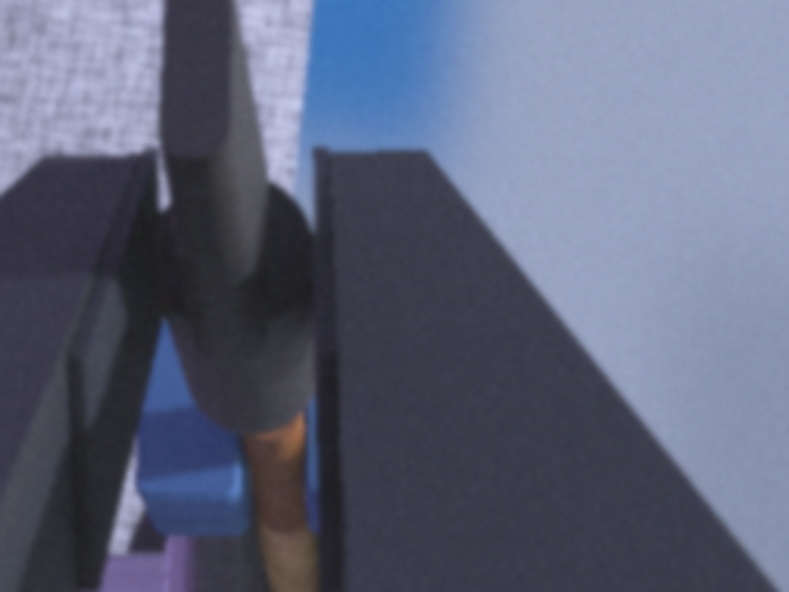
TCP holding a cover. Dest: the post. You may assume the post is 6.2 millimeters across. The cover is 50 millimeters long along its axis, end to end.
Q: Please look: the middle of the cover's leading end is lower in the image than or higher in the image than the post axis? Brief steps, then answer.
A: Leading end at (252, 364), post at (268, 404)
Gap along the axis ≈ 25.5 mm
Pushed straight on, it lands at (266, 445)
Its miss has a component of 41.3 px toward the bottom of the picture
Scale that way ≈ 11.15 px/mm
Offset = 41.3 / 11.15 = 3.7 mm
Final answer: Lower

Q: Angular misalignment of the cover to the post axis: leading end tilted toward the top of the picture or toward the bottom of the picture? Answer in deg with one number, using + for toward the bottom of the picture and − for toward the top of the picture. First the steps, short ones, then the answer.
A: Leading end at (252, 364)
30 mm back along its center line: (224, 210)
If it were straight, that would be at (228, 217)
The difference has a component of 7.5 px toward the top of the picture
At about 15.64 px/mm, that's 7.5 / 15.64 = 0.5 mm
Its back end leans asin(0.5 / 30) = 1° that way, so its leading end points toward the bottom of the picture
Final answer: +1

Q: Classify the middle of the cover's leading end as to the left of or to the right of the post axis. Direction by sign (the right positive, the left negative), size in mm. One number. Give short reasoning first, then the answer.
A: Leading end at (252, 364), post at (268, 404)
Gap along the axis ≈ 25.5 mm
Pushed straight on, it lands at (266, 445)
Its miss has a component of 3.2 px to the left
Scale that way ≈ 10.64 px/mm
Offset = 3.2 / 10.64 = 0.3 mm
Final answer: -0.3

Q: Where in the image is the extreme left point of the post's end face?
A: (236, 404)

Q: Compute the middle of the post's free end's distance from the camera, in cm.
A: 14.2 cm

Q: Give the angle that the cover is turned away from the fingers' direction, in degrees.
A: 44

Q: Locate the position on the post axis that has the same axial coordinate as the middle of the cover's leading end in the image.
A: (256, 316)
